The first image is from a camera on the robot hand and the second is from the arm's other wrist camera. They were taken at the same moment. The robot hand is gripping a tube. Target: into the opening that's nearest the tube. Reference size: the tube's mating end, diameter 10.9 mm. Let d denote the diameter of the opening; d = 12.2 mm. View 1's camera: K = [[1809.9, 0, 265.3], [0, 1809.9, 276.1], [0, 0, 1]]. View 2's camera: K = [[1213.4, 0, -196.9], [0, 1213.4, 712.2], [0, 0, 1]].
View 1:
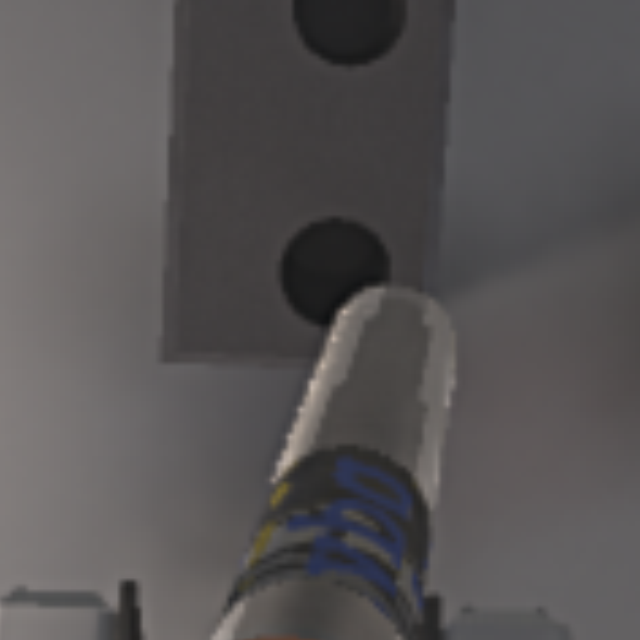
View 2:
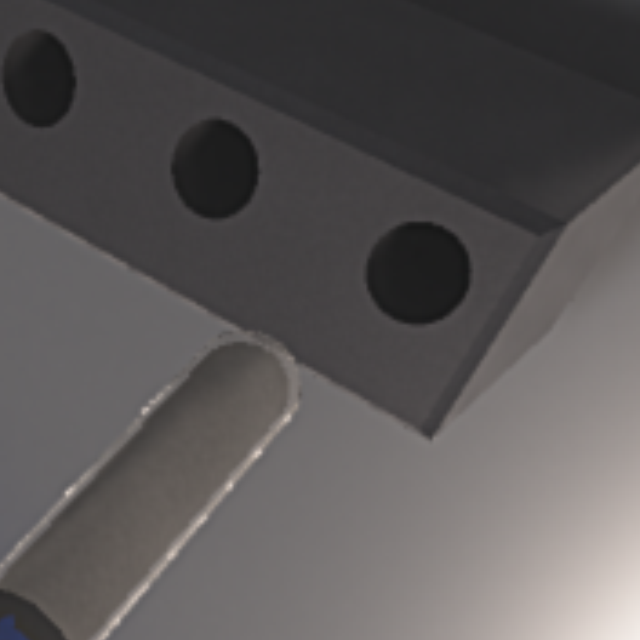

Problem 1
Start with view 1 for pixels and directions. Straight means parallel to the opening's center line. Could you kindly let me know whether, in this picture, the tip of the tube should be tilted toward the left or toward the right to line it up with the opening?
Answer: The tip should be tilted toward the left.

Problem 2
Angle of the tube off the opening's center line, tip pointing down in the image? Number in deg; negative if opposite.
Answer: -6
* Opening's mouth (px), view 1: [335, 273]
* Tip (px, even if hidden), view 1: [394, 343]
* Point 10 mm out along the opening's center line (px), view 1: [337, 288]
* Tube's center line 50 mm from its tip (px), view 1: [333, 579]
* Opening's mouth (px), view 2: [416, 274]
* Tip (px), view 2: [252, 375]
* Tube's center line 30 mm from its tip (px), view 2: [90, 558]
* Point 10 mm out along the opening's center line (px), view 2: [375, 306]
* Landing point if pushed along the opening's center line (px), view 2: [433, 238]
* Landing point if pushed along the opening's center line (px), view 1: [376, 272]

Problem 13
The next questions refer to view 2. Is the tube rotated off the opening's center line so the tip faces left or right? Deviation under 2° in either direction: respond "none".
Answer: Left

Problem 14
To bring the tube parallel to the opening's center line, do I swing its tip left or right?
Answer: Right

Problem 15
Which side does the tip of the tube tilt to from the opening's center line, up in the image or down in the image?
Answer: Up

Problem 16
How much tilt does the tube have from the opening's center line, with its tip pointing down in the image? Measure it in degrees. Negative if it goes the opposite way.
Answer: -7
